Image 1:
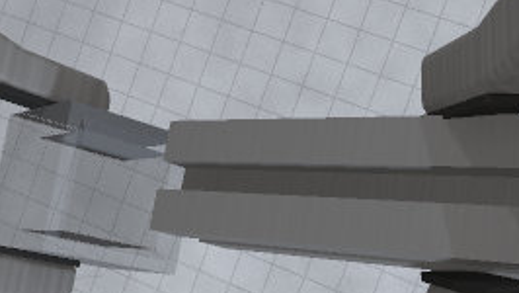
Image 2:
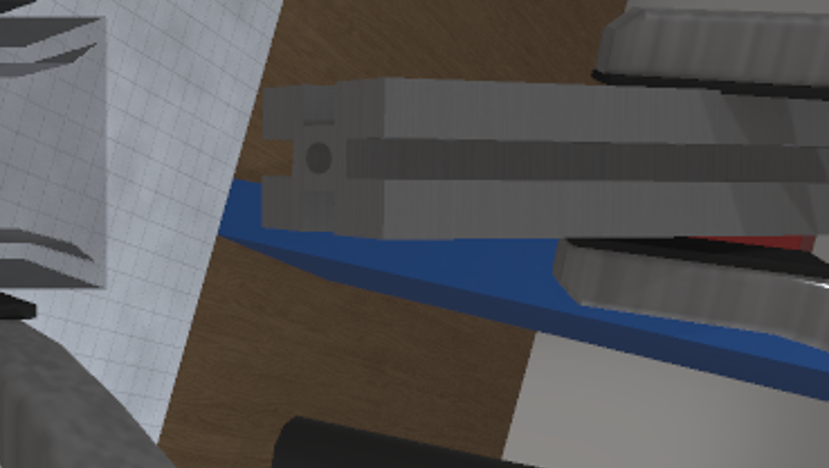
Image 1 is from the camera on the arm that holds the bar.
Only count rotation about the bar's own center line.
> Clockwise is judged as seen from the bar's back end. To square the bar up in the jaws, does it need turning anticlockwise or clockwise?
Anticlockwise

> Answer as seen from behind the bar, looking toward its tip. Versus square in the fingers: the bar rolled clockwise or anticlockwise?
Clockwise

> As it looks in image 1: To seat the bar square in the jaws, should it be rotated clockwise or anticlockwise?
Anticlockwise
